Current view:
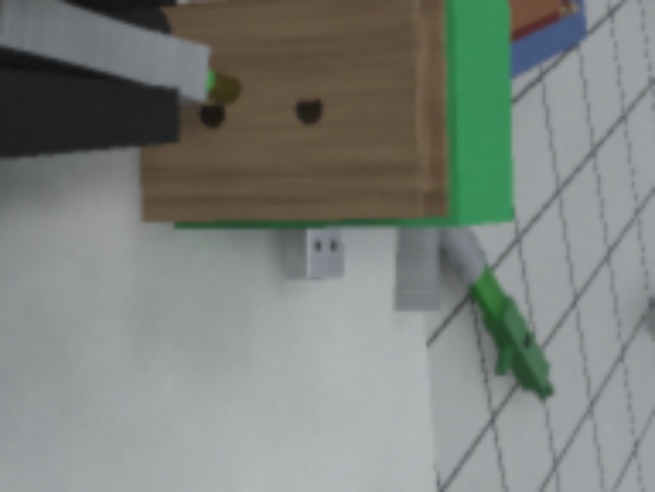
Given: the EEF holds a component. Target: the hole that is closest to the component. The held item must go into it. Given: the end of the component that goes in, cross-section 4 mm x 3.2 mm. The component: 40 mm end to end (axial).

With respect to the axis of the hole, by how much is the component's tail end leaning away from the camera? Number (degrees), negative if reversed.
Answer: 8
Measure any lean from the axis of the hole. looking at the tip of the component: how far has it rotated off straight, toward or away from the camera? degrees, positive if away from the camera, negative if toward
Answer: -8°
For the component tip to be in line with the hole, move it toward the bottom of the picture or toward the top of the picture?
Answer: down
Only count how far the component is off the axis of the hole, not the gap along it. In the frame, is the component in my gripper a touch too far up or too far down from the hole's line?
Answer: up
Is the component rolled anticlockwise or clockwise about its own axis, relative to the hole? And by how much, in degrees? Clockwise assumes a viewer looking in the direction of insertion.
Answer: Unclear from this view: probably between 17° clockwise and 14° anticlockwise. I'd look again from closer, or from another side.
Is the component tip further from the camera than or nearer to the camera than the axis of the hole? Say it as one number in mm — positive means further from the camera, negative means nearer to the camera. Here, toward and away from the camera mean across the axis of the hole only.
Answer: 2.2
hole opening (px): (309, 109)
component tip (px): (229, 89)
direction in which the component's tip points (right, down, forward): [0.50, 0.15, 0.85]
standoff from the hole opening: 16.6 mm
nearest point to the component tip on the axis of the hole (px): (243, 104)
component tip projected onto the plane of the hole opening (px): (296, 95)
